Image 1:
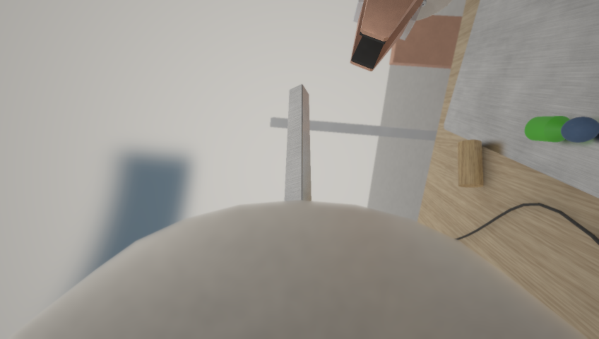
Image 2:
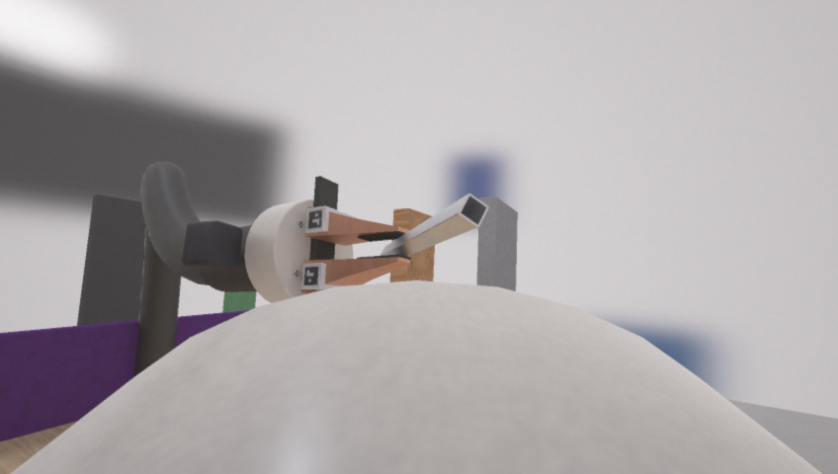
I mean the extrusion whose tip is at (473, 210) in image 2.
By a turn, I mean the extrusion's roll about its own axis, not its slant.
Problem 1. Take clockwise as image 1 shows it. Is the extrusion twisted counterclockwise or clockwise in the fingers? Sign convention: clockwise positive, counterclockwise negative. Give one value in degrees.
-29

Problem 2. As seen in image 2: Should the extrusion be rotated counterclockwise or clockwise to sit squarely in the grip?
Counterclockwise

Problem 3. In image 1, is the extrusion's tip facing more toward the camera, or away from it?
Away

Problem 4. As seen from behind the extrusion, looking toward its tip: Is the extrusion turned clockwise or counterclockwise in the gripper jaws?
Counterclockwise

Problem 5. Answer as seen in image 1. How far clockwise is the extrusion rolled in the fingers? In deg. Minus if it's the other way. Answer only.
-29
